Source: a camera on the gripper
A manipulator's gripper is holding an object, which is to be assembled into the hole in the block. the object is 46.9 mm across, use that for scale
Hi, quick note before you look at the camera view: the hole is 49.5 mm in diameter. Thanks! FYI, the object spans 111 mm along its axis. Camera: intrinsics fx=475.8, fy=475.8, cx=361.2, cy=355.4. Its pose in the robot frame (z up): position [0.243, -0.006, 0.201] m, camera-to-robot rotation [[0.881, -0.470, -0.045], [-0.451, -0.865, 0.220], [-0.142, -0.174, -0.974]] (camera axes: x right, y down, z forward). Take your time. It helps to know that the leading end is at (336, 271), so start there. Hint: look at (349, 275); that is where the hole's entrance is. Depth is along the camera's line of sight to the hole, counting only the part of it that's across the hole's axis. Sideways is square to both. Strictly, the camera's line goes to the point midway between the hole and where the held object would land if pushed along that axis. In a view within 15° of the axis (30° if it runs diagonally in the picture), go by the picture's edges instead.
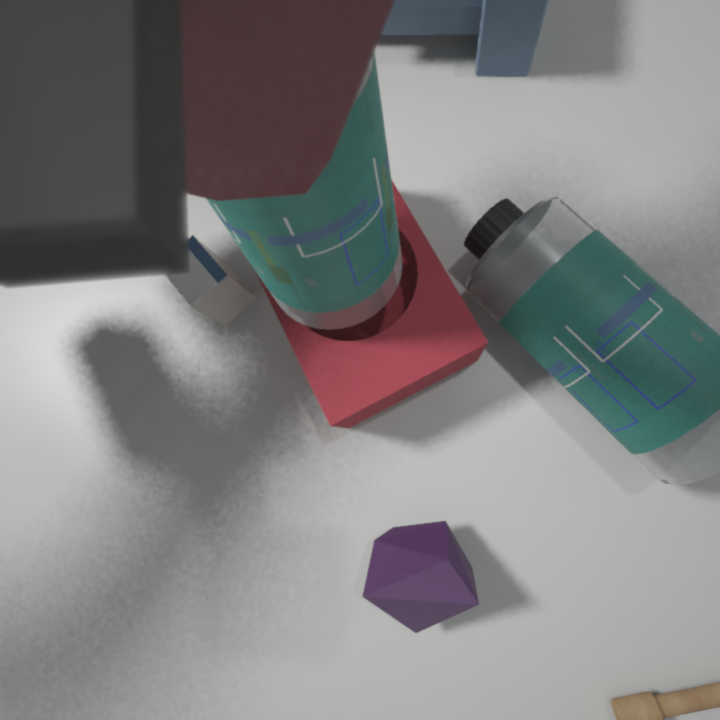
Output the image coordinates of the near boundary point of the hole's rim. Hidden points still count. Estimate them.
(380, 332)
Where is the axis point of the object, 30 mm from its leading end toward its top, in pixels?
(316, 218)
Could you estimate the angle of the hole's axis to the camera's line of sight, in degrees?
22 degrees
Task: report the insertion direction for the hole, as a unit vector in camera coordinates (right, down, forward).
[0.14, 0.17, 0.97]
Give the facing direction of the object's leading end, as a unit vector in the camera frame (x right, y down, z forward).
[0.15, 0.35, 0.92]
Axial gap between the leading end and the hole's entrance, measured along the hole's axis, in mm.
5.9 mm
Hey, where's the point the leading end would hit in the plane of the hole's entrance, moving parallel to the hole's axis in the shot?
(339, 276)
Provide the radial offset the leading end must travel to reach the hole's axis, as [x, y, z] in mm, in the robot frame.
[3.6, -1.3, 0.0]
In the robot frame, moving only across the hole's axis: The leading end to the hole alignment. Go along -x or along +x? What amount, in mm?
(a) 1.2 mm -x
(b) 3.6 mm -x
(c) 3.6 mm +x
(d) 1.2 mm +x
c
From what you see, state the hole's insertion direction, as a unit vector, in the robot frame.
[0.00, 0.00, -1.00]
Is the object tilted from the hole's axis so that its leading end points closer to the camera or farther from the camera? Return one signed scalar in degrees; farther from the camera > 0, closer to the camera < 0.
-10
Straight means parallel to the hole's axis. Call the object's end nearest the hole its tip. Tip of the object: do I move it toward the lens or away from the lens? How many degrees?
Away from the lens, 10°
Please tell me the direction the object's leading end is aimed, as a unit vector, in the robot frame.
[-0.08, -0.17, -0.98]
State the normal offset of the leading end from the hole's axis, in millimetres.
3.9 mm
